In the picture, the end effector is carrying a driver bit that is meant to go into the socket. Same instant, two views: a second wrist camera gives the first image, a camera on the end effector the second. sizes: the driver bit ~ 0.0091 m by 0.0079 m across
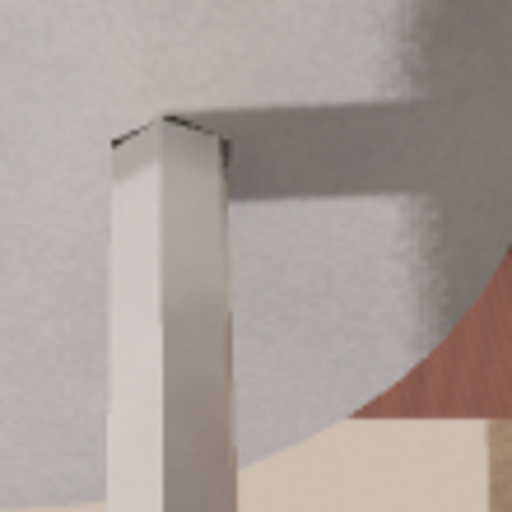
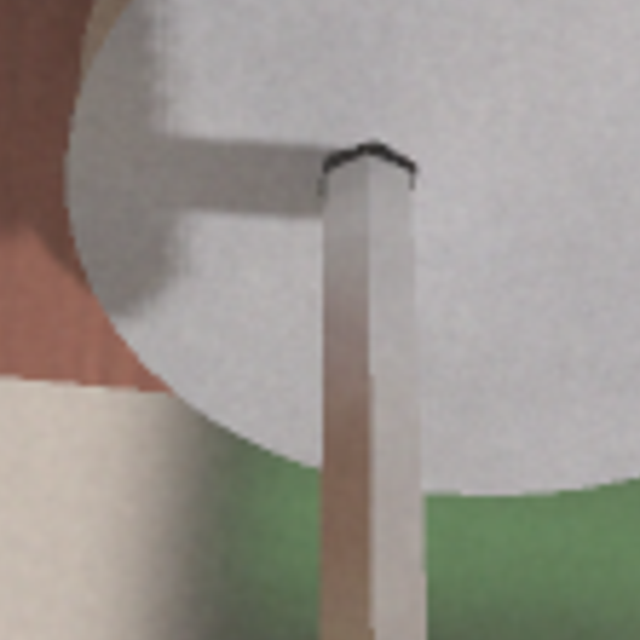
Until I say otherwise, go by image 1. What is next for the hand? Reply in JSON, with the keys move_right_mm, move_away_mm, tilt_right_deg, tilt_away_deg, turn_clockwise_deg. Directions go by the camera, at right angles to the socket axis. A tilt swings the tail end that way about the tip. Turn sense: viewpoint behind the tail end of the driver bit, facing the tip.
{"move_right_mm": 0.1, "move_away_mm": 0.7, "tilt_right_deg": 0, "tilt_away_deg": 0, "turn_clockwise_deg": 9}
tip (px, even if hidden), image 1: (169, 160)
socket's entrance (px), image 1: (171, 166)
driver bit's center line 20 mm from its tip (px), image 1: (171, 356)
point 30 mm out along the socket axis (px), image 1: (174, 471)
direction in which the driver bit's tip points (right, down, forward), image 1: [-0.01, -0.74, 0.67]
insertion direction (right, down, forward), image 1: [-0.01, -0.74, 0.67]
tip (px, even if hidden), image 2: (368, 187)
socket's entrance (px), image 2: (368, 180)
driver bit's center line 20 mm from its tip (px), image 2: (370, 345)
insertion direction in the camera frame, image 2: [-0.01, -0.74, 0.67]
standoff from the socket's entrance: 0 mm
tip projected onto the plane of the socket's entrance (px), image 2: (368, 186)
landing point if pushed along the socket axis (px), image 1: (169, 159)

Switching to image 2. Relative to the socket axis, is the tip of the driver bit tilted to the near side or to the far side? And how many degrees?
0.0°
